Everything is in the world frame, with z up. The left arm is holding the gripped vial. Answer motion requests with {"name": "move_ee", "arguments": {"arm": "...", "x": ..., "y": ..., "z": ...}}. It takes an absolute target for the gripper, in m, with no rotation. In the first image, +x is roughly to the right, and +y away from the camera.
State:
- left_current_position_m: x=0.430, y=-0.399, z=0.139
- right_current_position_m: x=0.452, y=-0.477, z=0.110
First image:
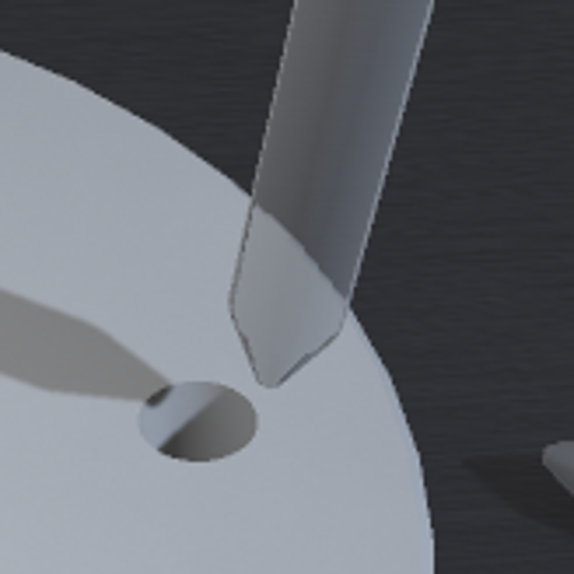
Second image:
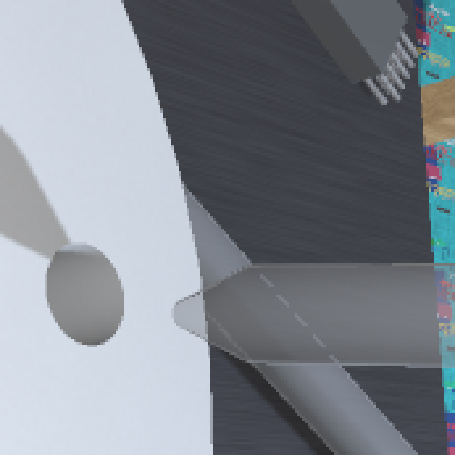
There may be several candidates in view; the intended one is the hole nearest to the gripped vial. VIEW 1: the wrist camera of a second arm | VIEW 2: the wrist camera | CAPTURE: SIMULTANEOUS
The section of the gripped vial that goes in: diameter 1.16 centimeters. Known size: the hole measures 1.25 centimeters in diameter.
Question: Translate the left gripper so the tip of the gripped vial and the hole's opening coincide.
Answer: {"name": "move_ee", "arguments": {"arm": "left", "x": 0.423, "y": -0.396, "z": 0.131}}
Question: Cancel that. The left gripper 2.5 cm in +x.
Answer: {"name": "move_ee", "arguments": {"arm": "left", "x": 0.455, "y": -0.399, "z": 0.139}}
